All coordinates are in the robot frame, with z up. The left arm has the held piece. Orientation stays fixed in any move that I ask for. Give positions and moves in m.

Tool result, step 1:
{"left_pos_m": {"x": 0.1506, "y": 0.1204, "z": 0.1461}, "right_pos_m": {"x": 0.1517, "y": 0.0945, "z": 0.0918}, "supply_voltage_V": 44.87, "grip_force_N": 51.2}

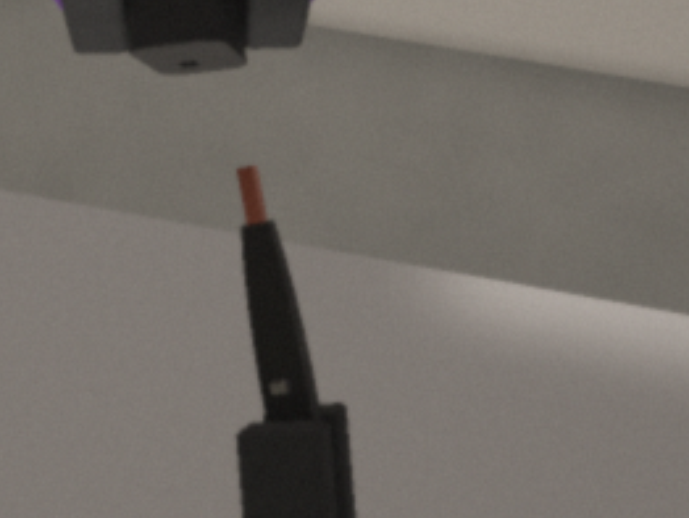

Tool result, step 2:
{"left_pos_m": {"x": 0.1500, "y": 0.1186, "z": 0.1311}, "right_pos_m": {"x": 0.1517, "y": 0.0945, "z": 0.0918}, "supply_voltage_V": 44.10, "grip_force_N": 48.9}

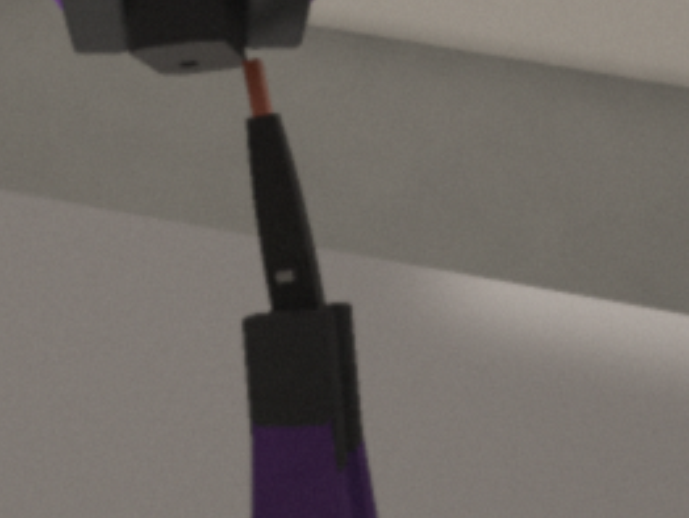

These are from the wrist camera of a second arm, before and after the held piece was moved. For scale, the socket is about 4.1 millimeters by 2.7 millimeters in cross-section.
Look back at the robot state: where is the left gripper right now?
{"x": 0.1500, "y": 0.1186, "z": 0.1311}

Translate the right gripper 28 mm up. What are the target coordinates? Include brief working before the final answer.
Now at {"x": 0.1517, "y": 0.0945, "z": 0.0918}
Move by {"x": 0.0000, "y": 0.0000, "z": 0.0280}
x: 0.1517 + 0.0000 = 0.1517
y: 0.0945 + 0.0000 = 0.0945
z: 0.0918 + 0.0280 = 0.1198
=> {"x": 0.1517, "y": 0.0945, "z": 0.1198}

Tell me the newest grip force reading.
48.9 N

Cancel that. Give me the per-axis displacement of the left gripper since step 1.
{"x": -0.0006, "y": -0.0018, "z": -0.0150}
